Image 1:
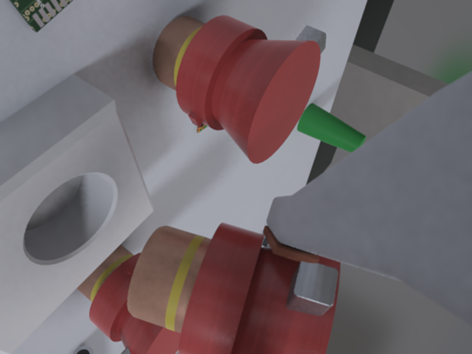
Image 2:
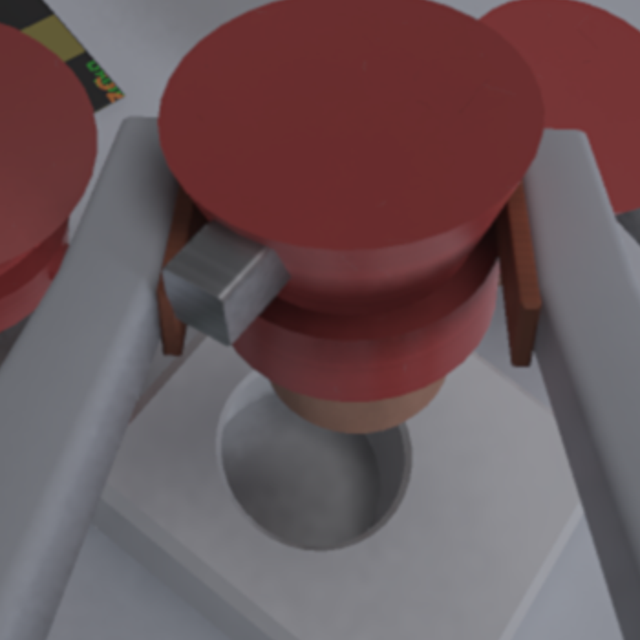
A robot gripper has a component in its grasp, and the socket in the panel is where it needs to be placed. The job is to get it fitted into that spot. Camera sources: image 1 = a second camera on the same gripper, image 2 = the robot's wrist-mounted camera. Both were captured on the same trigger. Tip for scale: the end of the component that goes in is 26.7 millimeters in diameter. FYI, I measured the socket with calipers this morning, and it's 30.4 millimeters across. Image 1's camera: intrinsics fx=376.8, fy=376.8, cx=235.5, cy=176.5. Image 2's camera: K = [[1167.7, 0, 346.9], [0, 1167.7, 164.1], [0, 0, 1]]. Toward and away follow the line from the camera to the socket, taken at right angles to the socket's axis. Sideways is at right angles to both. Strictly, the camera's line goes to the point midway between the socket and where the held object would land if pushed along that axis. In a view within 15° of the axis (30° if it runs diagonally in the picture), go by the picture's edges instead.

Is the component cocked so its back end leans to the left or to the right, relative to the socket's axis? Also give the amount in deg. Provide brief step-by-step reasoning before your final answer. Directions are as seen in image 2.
Tip at [357, 357]
30 mm back along its center line: [353, 216]
If it were straight, that would be at [415, 267]
The difference has a component of 57.8 px to the left
At about 7.79 px/mm, that's 57.8 / 7.79 = 7.4 mm
Its back end leans asin(7.4 / 30) = 14° that way, so its tip points to the right
So: 14 degrees left
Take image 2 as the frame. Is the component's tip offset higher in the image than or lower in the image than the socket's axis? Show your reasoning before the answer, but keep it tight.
Tip at [357, 357], socket at [315, 447]
Gap along the axis ≈ 26.7 mm
Pushed straight in, it lands at [317, 417]
Its miss has a component of 30.5 px toward the top of the picture
Scale that way ≈ 6.0 px/mm
Offset = 30.5 / 6.0 = 5.1 mm
So: Higher
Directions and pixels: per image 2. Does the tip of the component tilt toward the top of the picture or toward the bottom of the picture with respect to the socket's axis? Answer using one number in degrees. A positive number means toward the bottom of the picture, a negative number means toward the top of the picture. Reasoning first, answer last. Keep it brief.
Tip at [357, 357]
30 mm back along its center line: [353, 216]
If it were straight, that would be at [415, 267]
The difference has a component of 50.9 px toward the top of the picture
At about 7.13 px/mm, that's 50.9 / 7.13 = 7.1 mm
Its back end leans asin(7.1 / 30) = 14° that way, so its tip points toward the bottom of the picture
So: 14
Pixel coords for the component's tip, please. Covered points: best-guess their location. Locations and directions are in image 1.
[148, 268]
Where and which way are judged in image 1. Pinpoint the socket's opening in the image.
[75, 219]
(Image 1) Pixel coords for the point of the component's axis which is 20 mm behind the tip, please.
[214, 289]
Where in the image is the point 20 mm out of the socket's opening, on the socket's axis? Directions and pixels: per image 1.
[121, 256]
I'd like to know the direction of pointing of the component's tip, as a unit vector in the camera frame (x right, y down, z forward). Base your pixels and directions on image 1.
[-0.96, -0.27, 0.13]
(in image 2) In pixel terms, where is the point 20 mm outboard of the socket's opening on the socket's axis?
[344, 406]
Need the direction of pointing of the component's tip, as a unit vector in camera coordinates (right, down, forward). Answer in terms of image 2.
[0.02, 0.71, 0.71]
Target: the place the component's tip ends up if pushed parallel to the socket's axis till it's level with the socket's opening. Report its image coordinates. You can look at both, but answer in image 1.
[87, 219]
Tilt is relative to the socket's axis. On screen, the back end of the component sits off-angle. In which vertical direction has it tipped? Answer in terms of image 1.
Up
